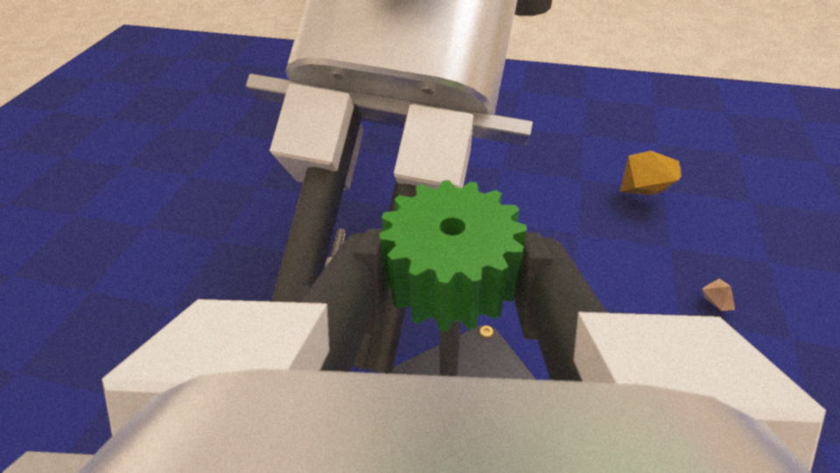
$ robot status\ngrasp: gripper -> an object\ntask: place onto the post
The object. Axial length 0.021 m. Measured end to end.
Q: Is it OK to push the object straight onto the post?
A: Yes. It's lined up and straight, so guide it straight on.
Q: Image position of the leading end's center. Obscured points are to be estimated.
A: (451,276)
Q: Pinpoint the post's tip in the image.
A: (450,322)
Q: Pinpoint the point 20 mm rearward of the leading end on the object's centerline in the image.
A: (452,228)
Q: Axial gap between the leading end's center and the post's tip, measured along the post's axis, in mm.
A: 24 mm
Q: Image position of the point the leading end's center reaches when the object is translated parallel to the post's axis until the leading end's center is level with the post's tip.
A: (450,322)
